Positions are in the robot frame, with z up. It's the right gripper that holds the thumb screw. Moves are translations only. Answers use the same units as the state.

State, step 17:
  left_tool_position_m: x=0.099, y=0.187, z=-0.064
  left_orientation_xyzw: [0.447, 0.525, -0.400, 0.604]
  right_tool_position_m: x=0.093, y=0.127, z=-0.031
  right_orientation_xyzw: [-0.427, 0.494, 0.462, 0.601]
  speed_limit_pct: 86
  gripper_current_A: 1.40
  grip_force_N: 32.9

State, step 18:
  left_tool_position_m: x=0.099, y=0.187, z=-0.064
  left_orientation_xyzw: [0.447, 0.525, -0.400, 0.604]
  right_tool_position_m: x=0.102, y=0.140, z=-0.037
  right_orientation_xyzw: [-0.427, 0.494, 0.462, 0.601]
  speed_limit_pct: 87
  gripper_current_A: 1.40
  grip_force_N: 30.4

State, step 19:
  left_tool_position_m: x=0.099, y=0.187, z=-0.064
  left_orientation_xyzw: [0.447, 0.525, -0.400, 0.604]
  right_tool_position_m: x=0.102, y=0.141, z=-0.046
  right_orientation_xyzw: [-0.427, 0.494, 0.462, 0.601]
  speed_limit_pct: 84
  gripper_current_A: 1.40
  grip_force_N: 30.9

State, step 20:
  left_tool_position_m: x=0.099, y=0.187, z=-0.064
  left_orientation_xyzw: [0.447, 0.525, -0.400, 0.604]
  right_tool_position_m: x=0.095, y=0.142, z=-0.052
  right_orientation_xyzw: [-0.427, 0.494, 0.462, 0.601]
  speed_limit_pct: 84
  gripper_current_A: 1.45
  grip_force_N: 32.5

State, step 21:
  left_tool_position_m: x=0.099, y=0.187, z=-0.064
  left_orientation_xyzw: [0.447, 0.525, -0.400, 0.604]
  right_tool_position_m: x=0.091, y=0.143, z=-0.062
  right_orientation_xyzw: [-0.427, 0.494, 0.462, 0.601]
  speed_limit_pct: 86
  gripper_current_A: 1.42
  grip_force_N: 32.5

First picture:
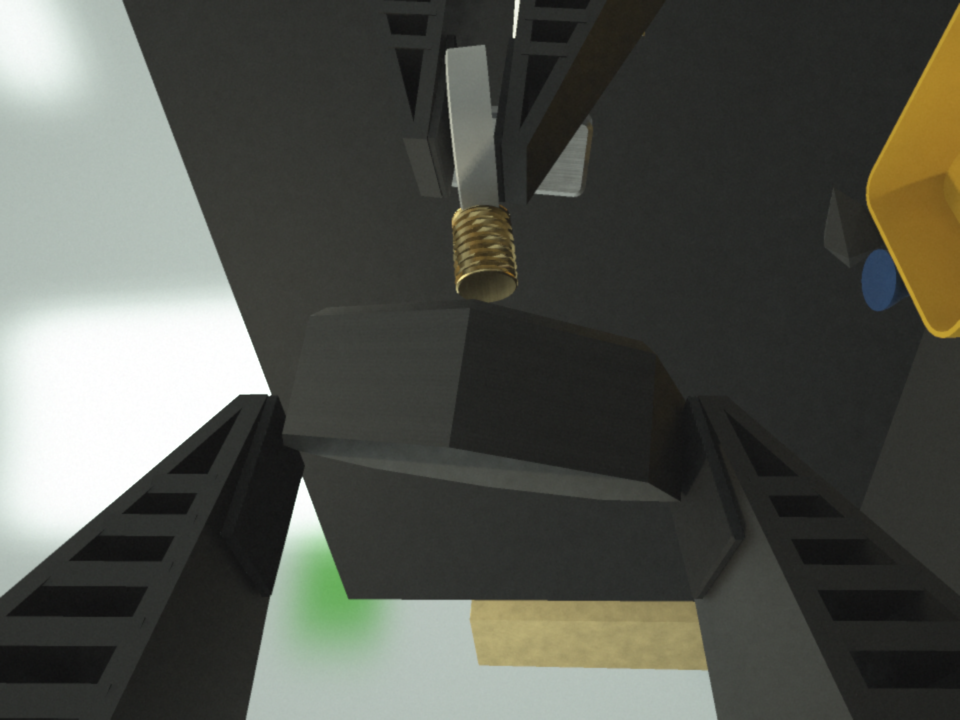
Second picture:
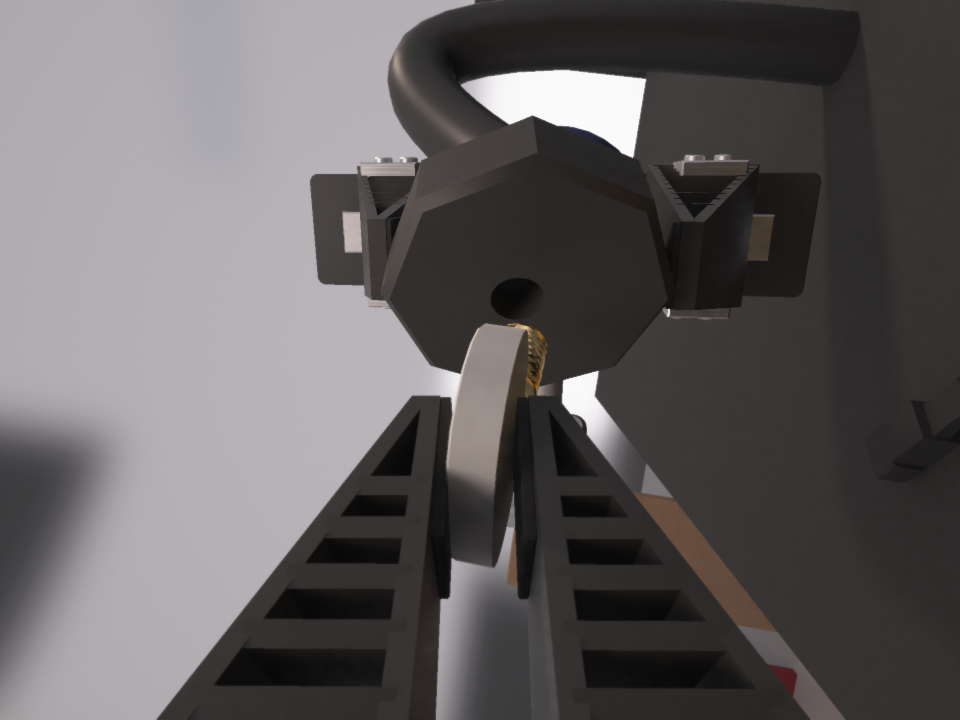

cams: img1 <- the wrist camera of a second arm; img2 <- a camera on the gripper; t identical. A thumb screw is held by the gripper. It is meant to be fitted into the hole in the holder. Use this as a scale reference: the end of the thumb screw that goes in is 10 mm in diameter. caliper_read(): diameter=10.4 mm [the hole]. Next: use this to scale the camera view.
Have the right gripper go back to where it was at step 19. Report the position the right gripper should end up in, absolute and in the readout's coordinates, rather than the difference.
x=0.102, y=0.141, z=-0.046
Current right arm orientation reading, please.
[-0.427, 0.494, 0.462, 0.601]
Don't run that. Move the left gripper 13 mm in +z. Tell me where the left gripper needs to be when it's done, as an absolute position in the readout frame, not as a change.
x=0.099, y=0.187, z=-0.051
